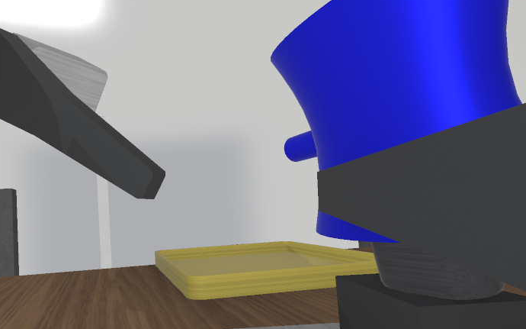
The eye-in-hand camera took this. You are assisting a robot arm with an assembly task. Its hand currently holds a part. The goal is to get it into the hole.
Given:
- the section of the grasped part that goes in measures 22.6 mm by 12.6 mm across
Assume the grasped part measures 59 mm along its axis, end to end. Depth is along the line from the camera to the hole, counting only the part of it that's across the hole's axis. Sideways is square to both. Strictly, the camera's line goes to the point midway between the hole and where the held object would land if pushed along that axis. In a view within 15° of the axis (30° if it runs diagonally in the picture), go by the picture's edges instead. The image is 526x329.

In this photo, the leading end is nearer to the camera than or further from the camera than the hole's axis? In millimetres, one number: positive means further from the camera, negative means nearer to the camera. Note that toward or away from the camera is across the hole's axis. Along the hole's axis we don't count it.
-5
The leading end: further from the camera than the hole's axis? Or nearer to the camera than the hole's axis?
Nearer
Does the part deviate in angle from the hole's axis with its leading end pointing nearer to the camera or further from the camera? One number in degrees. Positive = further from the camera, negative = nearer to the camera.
9
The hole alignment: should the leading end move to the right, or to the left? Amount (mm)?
3 mm left
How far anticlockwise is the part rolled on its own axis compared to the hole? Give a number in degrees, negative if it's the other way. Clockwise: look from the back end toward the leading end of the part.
18
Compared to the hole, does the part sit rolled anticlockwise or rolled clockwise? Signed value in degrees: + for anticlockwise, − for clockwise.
18
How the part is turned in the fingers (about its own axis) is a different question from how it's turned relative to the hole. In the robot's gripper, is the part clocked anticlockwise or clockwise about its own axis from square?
Anticlockwise
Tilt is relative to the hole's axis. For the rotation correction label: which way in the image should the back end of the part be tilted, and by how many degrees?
Right, 8°
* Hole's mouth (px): (418, 285)
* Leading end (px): (437, 284)
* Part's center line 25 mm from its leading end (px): (405, 166)
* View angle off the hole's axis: 79°
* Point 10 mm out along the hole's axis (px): (413, 239)
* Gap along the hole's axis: 1 mm
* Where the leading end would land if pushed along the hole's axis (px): (438, 291)
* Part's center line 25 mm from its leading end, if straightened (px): (424, 163)
